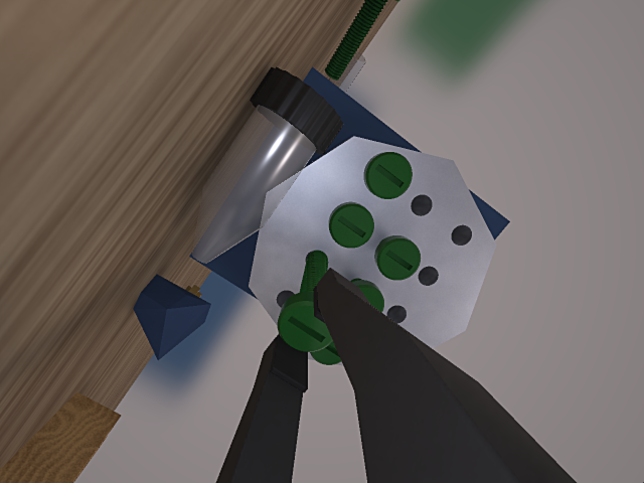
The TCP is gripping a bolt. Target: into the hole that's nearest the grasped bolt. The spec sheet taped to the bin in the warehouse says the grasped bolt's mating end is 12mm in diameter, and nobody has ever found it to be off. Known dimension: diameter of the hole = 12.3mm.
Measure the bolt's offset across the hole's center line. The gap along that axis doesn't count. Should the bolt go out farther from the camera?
Yes
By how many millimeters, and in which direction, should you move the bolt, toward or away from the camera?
3.6 mm away from the camera
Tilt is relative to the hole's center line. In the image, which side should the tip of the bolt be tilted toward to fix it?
Left
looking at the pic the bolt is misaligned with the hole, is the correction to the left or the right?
to the left
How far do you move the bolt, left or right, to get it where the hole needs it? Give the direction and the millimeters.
1.1 mm left
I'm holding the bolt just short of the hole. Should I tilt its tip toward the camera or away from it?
Away from the camera.
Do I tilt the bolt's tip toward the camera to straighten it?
No.
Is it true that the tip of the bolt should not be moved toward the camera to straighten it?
Yes
